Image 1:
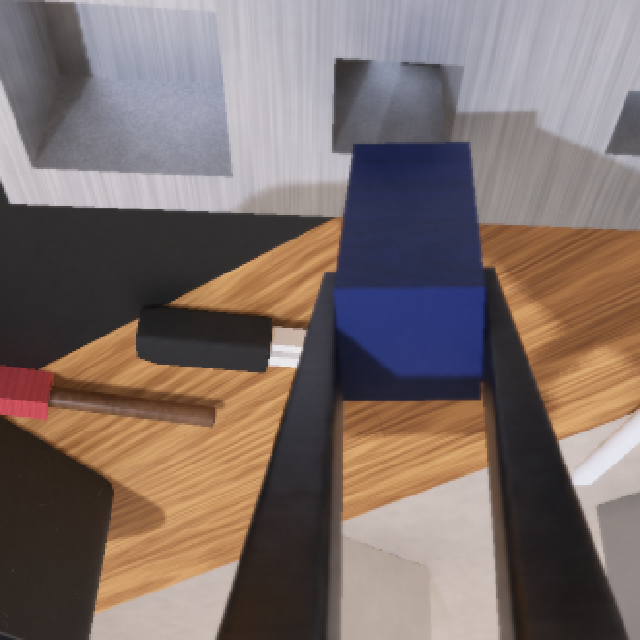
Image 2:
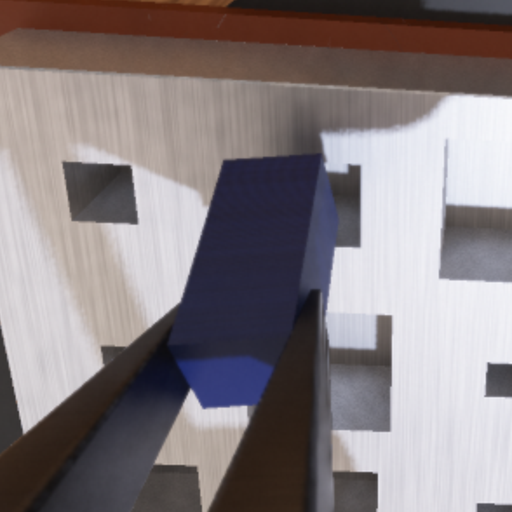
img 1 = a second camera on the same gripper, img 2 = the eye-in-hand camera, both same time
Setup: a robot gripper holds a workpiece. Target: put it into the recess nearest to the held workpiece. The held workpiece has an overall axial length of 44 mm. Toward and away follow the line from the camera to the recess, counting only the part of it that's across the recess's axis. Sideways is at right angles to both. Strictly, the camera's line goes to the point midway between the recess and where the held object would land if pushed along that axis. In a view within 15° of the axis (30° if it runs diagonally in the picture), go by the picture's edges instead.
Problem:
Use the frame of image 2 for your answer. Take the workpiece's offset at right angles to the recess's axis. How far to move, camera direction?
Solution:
6.7 mm away from the camera.

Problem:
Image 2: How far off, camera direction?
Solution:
6.7 mm too close to the camera.

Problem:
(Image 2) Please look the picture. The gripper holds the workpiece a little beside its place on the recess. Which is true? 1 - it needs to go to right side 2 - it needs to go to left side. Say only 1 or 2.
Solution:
1

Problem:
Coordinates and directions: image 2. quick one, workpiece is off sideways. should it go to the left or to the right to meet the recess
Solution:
to the right

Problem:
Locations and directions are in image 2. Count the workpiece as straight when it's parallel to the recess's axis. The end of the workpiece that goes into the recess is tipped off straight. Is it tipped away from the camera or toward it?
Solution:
toward

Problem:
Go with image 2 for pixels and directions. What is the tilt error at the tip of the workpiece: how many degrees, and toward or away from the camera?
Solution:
15° toward the camera

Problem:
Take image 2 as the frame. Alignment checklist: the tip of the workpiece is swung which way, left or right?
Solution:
left

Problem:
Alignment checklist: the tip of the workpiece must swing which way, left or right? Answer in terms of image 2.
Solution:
right

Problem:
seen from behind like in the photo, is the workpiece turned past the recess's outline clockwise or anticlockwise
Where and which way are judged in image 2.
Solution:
anticlockwise

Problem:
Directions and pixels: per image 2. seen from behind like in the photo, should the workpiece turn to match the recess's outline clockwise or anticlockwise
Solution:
clockwise
